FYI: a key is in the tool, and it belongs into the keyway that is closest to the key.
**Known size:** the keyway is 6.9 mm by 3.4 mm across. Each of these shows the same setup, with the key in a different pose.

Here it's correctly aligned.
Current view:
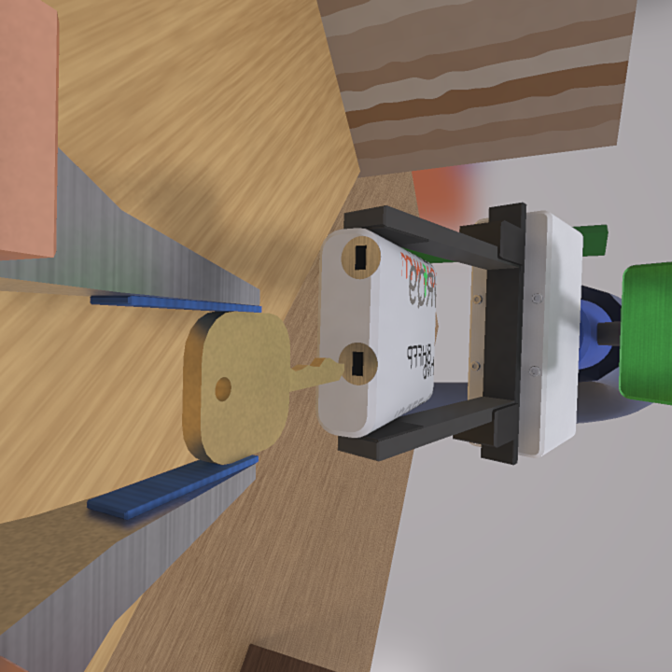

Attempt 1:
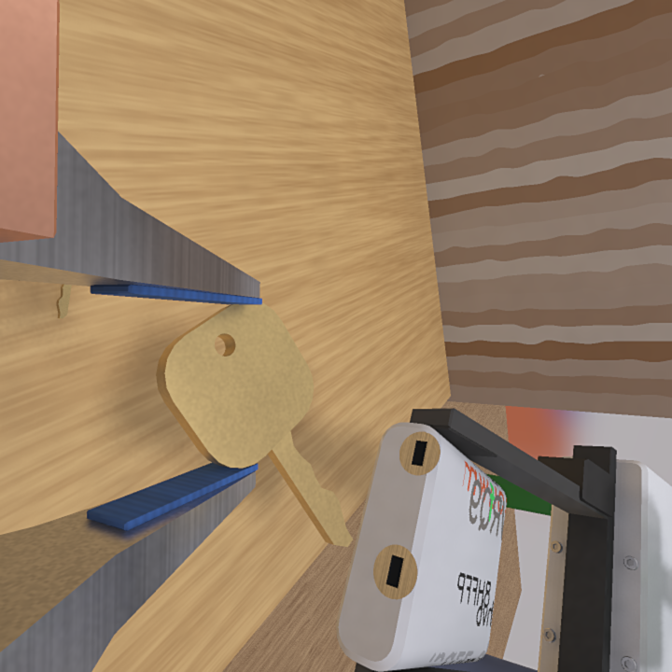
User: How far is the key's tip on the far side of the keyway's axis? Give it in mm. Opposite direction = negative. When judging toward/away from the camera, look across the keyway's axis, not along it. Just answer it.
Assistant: -2

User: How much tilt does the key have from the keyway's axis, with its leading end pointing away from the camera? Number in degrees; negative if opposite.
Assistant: -12

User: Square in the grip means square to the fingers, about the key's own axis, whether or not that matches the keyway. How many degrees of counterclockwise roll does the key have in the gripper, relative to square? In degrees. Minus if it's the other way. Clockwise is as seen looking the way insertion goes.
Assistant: 18

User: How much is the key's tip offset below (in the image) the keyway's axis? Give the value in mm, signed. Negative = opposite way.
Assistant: -3

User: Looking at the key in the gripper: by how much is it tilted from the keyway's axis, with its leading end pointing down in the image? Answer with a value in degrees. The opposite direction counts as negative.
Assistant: 31
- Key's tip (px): (345, 541)
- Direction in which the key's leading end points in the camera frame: [0.46, 0.84, 0.27]
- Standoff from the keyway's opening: 29 mm

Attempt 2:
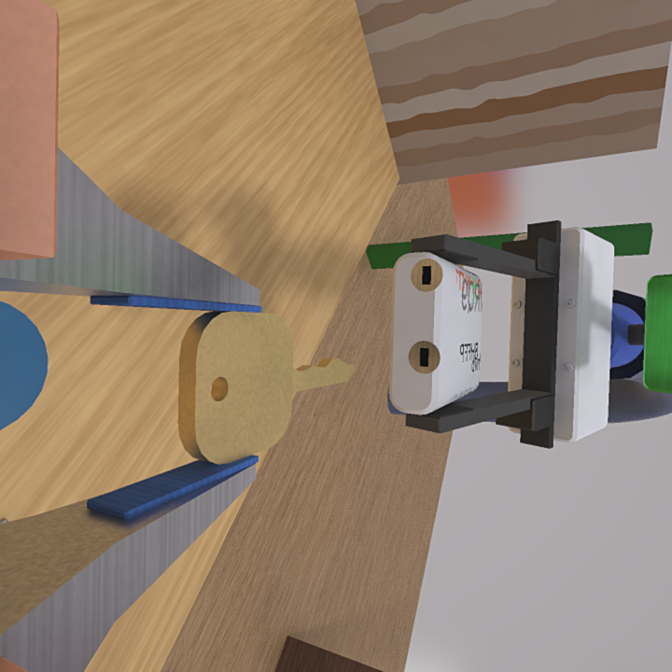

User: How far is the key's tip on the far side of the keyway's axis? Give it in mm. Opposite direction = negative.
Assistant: 0

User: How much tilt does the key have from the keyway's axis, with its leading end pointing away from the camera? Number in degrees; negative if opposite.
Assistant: 0

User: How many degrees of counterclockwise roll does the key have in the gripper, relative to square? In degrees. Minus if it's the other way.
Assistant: 0

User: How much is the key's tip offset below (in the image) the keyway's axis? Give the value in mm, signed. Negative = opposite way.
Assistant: 0

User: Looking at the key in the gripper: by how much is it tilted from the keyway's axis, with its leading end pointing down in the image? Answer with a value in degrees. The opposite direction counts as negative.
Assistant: 0
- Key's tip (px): (349, 367)
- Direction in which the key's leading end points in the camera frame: [0.49, 0.00, 0.87]
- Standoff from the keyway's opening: 57 mm

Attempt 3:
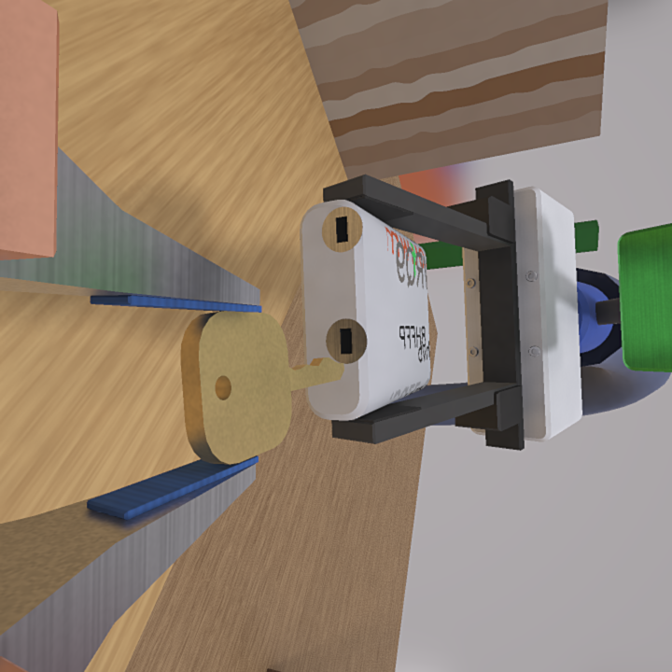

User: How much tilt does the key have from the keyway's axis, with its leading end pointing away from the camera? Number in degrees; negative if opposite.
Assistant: 0

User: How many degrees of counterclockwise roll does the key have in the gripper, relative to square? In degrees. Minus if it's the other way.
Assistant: 7

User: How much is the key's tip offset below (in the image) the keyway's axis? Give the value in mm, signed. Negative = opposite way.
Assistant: 7

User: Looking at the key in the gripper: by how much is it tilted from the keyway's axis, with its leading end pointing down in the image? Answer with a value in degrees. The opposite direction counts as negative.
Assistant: 0
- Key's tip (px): (339, 366)
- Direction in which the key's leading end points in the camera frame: [0.43, -0.01, 0.90]
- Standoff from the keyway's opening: 4 mm
